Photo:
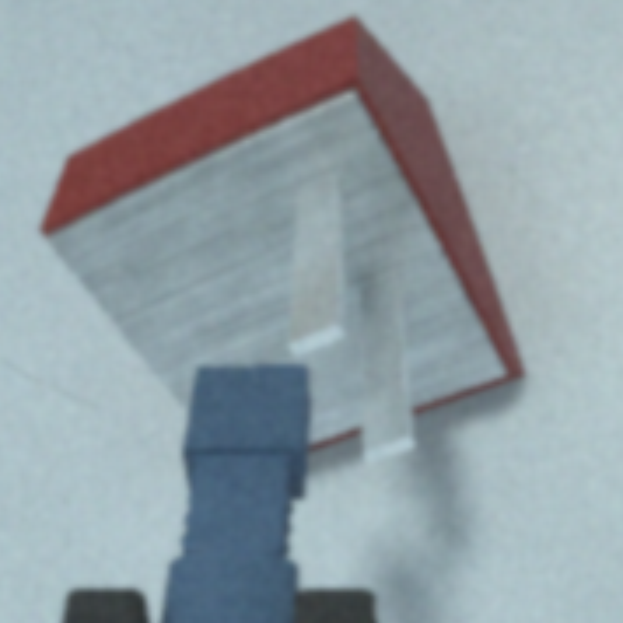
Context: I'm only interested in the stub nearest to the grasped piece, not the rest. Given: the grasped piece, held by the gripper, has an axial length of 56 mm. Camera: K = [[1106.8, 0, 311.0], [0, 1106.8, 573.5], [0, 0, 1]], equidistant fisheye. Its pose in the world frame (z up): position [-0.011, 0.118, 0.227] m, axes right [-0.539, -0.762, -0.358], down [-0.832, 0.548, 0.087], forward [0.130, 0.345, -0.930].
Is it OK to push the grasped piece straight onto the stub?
Not yet. Roll the grasped piece 25° anticlockwise, as seen from its tail end. Move the grasped piece 8.0 mm to the right. Then guide it straight on.
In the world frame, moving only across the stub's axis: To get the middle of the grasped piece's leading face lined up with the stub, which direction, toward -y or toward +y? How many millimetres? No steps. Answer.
-y, 5.8 mm
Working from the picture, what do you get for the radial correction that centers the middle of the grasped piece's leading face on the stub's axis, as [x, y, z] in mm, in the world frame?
[-4.5, -5.8, -3.0]
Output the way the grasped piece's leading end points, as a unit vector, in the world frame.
[0.71, -0.25, -0.66]
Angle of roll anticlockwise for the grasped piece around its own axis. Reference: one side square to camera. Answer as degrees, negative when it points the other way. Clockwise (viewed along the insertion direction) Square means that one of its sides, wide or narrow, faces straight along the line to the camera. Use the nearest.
+10
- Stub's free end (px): (316, 340)
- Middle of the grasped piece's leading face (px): (254, 389)
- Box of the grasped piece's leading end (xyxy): [196, 363, 311, 414]
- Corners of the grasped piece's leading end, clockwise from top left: (196, 363), (308, 363), (311, 414), (203, 414)
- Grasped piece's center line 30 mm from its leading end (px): (233, 569)
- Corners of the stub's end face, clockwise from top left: (287, 344), (338, 324), (346, 336), (295, 356)
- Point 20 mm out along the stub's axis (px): (314, 441)
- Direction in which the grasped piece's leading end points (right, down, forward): [0.05, -0.79, 0.62]
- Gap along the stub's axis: 10.7 mm
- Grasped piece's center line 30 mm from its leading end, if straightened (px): (241, 566)
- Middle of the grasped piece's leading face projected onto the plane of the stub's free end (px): (259, 338)
